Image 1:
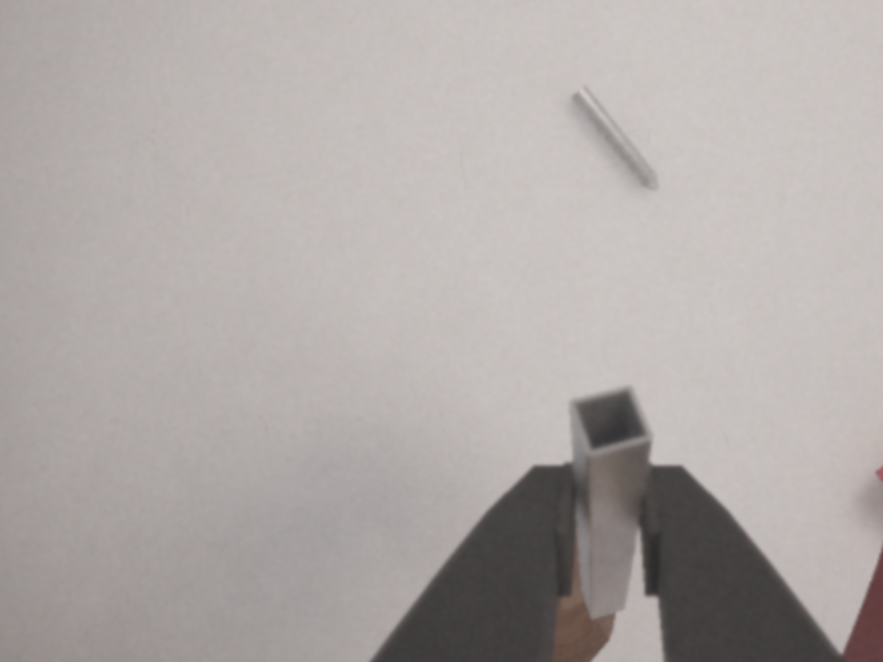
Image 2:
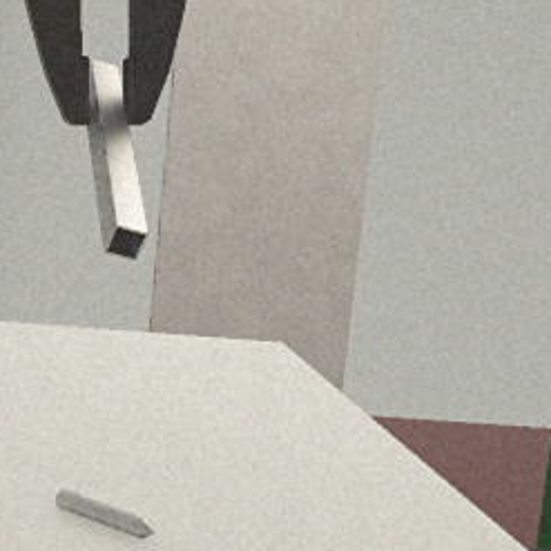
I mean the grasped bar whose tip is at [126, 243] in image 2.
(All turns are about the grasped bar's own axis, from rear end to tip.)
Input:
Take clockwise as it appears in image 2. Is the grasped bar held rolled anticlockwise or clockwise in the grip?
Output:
clockwise
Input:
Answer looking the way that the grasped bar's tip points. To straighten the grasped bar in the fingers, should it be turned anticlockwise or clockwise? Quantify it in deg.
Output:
18° clockwise
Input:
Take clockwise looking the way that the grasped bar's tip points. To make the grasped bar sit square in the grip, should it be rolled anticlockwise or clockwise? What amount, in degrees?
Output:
18° clockwise
